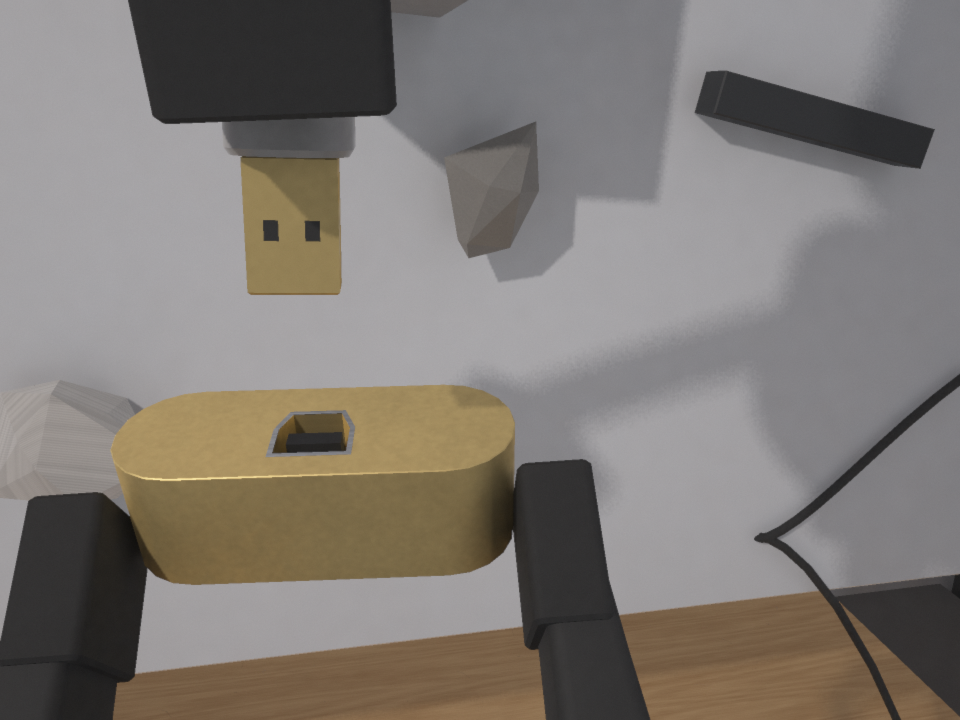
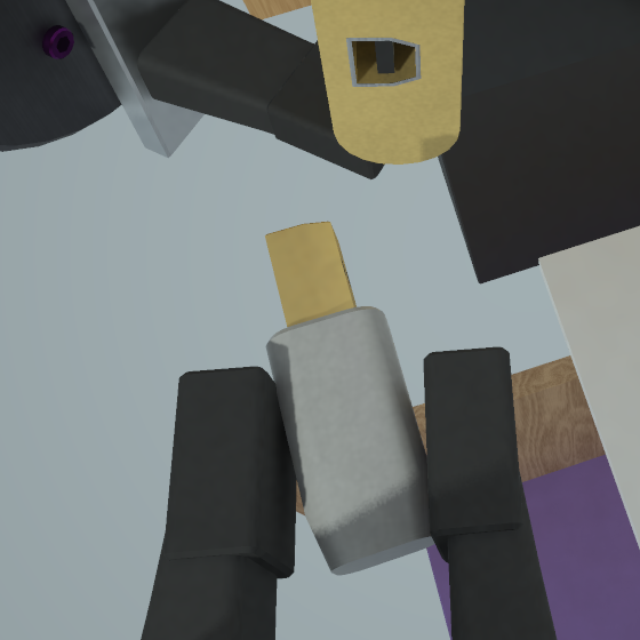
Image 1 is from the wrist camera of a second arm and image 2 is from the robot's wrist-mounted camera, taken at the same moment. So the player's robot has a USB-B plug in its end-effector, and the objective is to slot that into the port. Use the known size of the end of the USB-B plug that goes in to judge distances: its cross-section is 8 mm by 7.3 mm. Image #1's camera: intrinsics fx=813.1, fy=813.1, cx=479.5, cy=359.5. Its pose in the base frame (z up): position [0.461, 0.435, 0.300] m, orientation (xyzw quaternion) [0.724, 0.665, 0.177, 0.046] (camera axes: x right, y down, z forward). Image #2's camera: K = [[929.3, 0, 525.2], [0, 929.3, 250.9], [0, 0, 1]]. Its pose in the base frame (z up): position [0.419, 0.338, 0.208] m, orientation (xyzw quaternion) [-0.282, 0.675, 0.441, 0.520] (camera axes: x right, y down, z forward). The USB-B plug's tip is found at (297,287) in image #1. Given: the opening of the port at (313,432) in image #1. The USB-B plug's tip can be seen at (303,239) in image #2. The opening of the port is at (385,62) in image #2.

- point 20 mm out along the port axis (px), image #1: (292,278)
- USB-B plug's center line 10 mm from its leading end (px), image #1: (293,176)
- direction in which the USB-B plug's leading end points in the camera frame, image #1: [-0.03, 0.96, 0.29]
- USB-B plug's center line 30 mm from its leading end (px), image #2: (368,488)
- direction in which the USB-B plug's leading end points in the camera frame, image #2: [-0.32, -0.87, 0.37]
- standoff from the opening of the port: 23.7 mm
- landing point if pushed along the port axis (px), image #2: (307,76)
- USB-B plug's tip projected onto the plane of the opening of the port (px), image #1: (325,486)
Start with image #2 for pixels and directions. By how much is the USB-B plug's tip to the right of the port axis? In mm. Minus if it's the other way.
-9.7
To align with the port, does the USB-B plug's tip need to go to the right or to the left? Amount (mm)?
right, 9.7 mm
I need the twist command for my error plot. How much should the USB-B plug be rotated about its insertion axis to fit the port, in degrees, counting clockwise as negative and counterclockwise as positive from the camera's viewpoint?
-4.6°
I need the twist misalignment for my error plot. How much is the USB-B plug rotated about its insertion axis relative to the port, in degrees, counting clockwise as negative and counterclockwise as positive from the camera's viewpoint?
4.6°
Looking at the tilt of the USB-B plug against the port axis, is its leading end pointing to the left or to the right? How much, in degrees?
left, 14.0 deg
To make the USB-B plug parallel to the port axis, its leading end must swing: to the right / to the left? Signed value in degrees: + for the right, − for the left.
14.0
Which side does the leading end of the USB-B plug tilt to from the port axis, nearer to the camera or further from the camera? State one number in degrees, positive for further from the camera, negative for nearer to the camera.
-1.6
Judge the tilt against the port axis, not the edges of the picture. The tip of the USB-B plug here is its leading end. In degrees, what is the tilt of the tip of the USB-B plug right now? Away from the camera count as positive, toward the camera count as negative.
-1.6°
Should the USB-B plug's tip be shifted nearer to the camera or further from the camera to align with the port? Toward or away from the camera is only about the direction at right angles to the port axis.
nearer
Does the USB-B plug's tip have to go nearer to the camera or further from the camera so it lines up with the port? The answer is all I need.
nearer
